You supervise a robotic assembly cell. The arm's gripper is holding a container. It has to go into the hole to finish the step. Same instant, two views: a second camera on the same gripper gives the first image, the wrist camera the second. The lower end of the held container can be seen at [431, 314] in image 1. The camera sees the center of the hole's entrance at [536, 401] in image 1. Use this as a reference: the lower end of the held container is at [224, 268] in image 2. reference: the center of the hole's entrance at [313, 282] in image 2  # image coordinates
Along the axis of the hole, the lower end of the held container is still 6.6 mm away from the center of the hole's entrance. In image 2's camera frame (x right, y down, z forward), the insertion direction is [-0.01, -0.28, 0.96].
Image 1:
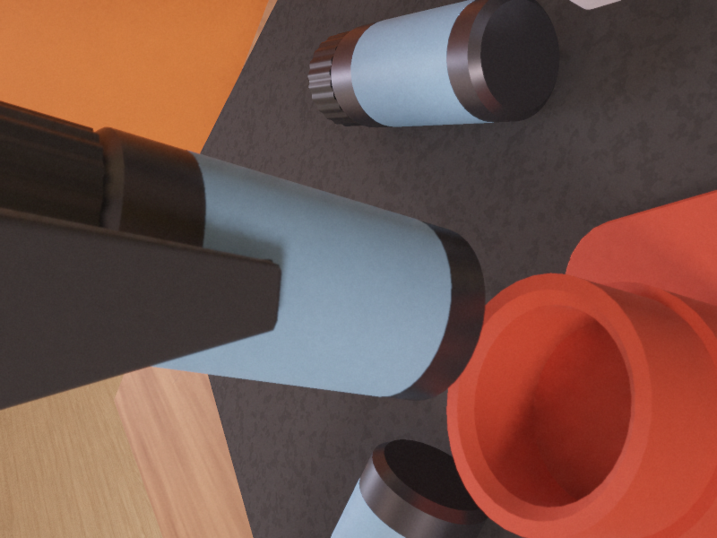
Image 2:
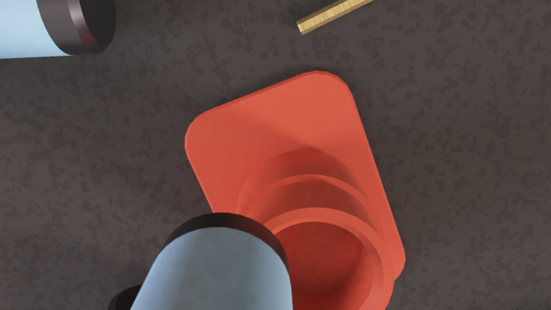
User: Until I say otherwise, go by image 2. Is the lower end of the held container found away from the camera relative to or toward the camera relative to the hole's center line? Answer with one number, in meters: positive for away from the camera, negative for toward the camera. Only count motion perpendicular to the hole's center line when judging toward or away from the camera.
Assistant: -0.008

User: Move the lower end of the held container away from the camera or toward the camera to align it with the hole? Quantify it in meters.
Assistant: Away, 0.008 m

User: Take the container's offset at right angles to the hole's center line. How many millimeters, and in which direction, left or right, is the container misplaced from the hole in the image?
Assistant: 21 mm, left

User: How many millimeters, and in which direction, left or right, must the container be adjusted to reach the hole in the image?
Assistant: 21 mm, right
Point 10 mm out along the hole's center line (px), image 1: [489, 394]
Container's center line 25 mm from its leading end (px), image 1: [306, 287]
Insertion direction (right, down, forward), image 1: [0.80, 0.19, 0.57]
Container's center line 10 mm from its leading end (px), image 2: [219, 294]
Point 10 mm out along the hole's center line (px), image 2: [317, 307]
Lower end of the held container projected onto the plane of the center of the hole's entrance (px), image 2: [227, 253]
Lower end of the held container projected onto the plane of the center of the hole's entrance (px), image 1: [460, 321]
